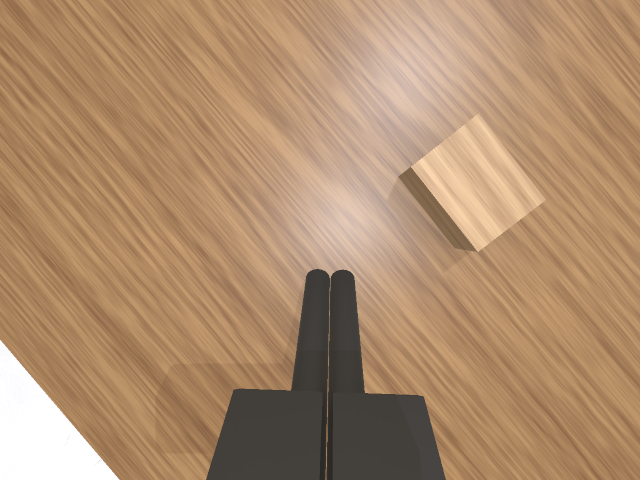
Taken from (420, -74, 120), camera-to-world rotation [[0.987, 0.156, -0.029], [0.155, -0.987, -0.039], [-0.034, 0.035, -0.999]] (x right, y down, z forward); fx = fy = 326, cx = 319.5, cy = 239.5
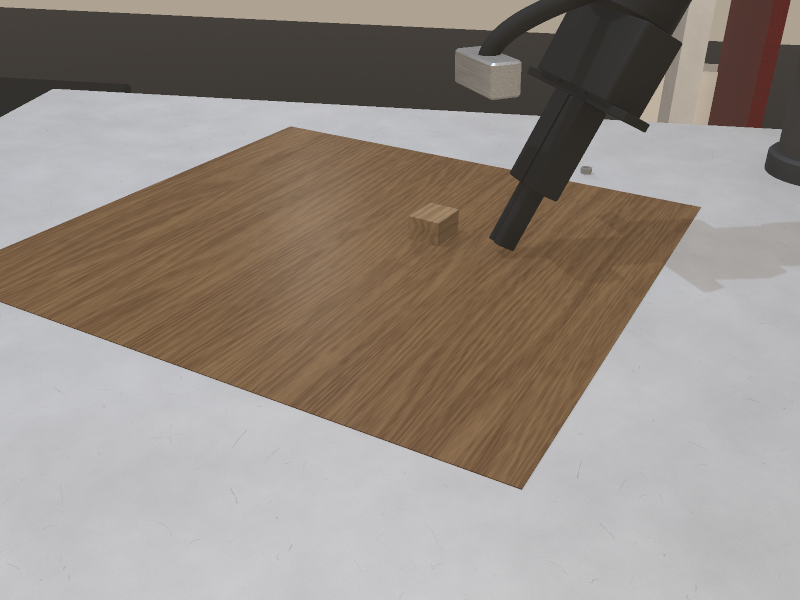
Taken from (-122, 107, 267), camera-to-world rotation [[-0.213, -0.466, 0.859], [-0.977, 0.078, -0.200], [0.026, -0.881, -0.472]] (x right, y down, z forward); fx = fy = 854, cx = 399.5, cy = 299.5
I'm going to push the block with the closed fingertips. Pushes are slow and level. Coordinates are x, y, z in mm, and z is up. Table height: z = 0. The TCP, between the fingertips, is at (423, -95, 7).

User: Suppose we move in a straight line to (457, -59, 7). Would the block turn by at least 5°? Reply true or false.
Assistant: false

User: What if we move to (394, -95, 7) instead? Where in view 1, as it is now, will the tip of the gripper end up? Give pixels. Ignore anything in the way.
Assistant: (246, 276)

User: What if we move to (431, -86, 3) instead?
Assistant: (356, 268)

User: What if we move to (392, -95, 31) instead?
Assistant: (218, 288)

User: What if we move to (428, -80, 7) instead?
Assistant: (350, 249)
